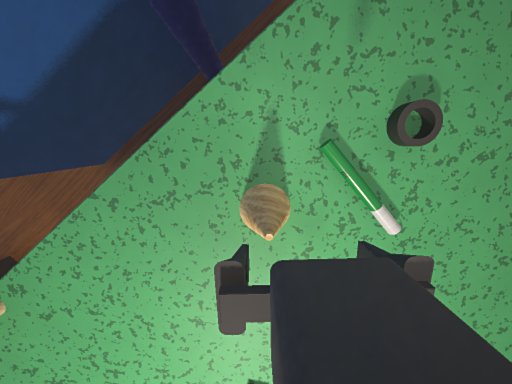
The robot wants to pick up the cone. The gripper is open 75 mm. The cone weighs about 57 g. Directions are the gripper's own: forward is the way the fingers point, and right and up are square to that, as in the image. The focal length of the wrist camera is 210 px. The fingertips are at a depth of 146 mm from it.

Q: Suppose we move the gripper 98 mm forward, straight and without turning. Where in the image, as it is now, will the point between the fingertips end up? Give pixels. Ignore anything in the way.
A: [284, 209]

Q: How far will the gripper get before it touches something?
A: About 74 mm
